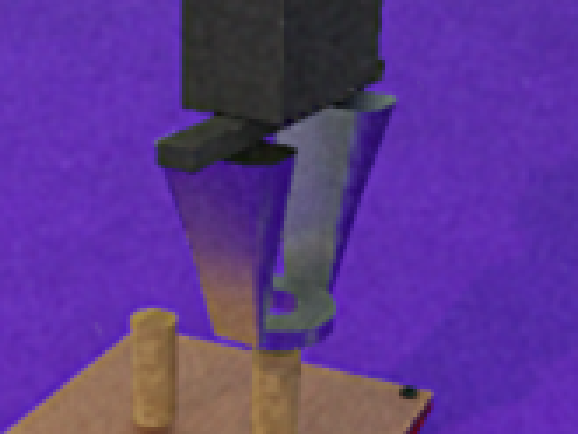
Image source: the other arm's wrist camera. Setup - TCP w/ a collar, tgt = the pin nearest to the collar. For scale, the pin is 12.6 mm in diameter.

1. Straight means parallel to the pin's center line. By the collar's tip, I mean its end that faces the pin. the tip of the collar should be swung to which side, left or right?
right
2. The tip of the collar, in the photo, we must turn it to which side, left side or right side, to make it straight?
right
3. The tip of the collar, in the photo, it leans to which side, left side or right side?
left
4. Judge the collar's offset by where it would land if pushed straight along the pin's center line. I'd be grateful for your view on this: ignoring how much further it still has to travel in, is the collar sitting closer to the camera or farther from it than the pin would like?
closer
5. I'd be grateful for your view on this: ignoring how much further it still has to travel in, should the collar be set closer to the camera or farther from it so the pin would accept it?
farther
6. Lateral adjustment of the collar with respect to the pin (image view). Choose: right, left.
Right
